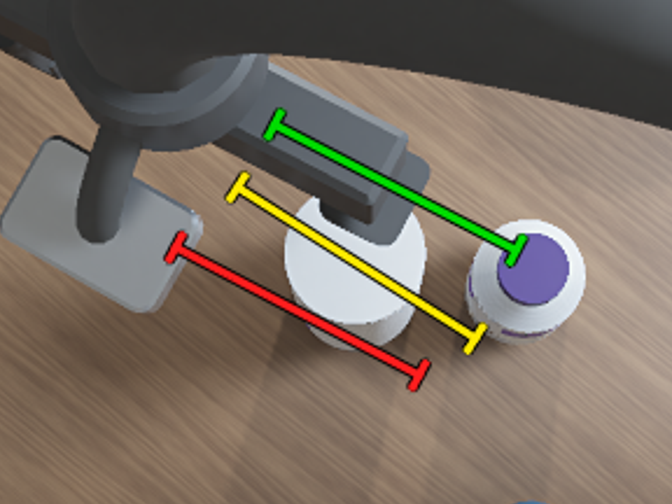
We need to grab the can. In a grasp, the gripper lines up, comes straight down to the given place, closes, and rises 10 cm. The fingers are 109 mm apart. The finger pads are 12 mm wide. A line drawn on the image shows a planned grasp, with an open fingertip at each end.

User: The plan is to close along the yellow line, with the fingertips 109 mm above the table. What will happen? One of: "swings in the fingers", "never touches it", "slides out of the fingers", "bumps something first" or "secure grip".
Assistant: secure grip
